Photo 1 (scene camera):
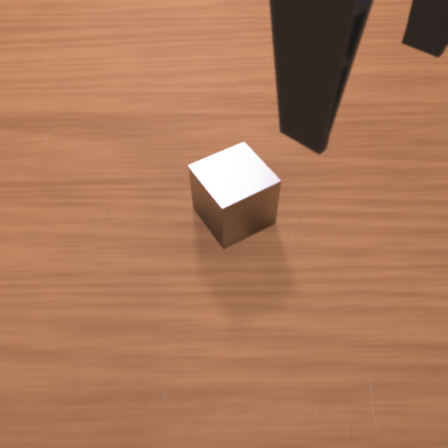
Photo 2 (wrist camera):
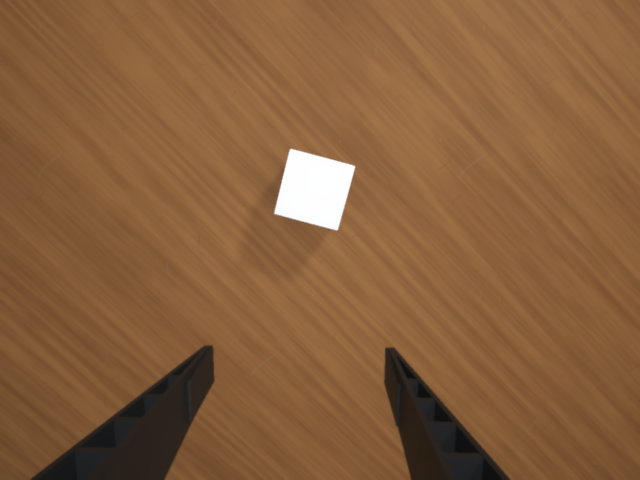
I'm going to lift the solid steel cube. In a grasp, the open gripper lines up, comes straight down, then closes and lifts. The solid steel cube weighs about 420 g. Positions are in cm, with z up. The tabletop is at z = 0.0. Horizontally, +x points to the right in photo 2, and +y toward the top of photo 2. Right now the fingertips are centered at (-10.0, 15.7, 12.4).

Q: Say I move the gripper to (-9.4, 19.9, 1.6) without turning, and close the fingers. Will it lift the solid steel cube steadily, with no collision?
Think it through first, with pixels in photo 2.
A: Open fingertips: (266, 225) and (371, 226)
Their height above the table: 1.6 cm
Way in: clear.
The fingers overlap it by 2.2 cm from their tips.
They meet a corner or a slope.
That's too steep for friction to hold.
Answer: No

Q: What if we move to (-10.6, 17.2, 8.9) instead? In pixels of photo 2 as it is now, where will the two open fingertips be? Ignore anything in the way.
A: (220, 299) and (362, 300)

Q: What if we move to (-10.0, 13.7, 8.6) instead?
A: (236, 366) and (372, 367)

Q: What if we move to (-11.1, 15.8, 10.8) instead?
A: (197, 344) and (353, 346)

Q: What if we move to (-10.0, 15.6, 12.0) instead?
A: (216, 359) and (383, 361)

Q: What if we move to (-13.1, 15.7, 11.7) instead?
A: (144, 355) and (307, 357)

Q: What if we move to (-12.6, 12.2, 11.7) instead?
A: (160, 432) and (318, 434)

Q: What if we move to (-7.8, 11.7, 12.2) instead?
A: (272, 452) and (436, 455)

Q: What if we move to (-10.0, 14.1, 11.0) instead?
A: (223, 384) and (379, 386)
